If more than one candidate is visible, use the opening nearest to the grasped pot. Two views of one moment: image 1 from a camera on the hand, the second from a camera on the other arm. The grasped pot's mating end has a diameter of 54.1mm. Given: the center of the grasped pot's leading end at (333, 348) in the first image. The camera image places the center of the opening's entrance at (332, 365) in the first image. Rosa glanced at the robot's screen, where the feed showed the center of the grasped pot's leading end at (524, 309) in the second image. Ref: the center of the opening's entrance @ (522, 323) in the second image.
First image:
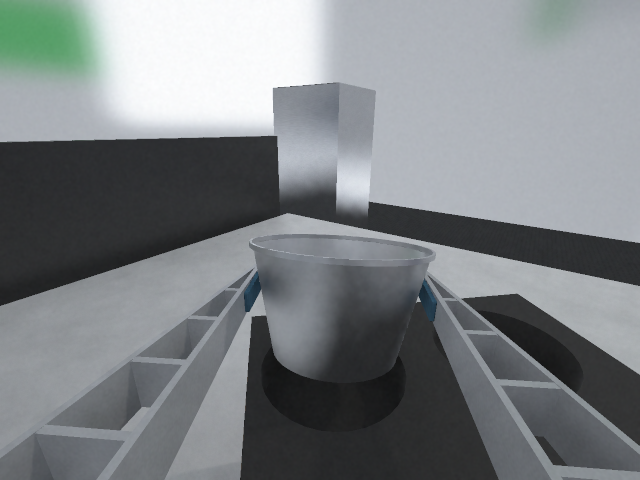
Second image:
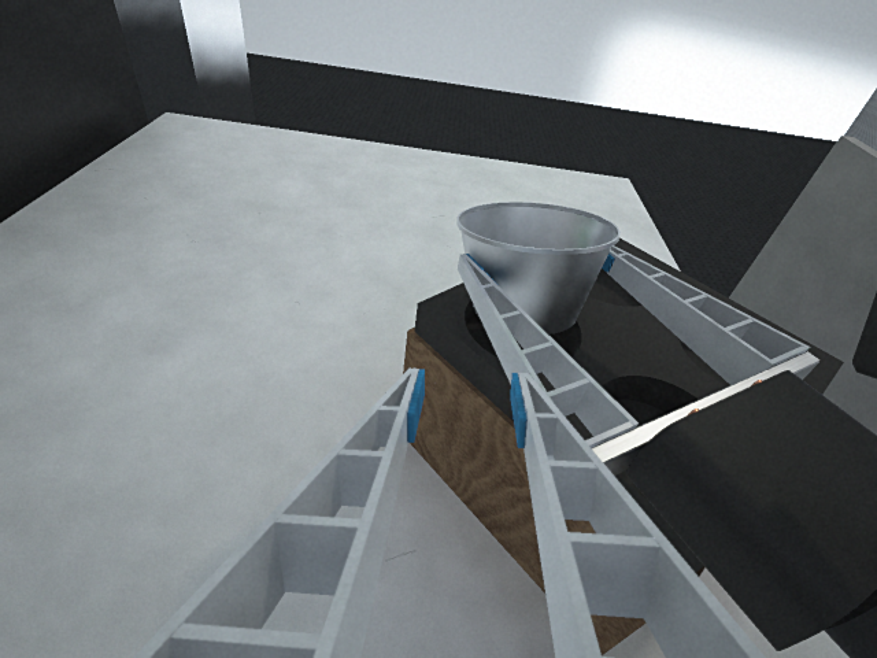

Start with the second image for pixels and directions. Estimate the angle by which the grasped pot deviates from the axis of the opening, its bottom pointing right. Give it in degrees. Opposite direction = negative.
+9
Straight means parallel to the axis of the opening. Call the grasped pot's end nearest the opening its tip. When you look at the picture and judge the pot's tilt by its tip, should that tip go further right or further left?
The tip should go further left.
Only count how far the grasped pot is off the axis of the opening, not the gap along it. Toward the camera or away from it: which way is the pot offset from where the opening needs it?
Away
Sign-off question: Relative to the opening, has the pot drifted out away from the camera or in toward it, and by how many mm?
Out away from the camera, 1.6 mm
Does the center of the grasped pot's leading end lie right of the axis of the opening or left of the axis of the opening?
Left
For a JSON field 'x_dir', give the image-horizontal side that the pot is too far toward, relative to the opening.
left
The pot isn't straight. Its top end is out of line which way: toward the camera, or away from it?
away
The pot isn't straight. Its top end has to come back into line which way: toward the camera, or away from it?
toward
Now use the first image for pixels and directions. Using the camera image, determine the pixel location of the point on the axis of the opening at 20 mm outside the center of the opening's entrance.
(334, 328)
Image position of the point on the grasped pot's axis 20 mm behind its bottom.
(336, 304)
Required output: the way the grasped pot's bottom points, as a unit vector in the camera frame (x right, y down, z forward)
[-0.06, 0.99, 0.11]
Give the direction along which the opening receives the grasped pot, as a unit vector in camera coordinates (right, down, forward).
[-0.01, 0.94, 0.35]
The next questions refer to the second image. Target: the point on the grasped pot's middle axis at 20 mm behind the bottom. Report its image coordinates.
(529, 274)
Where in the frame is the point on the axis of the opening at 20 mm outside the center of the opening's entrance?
(532, 294)
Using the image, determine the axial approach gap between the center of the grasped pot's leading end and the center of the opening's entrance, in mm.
7.9 mm
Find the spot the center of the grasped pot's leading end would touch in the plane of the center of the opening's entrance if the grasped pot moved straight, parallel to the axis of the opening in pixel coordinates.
(521, 320)
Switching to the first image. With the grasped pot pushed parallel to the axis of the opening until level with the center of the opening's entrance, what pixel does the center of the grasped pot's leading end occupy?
(333, 362)
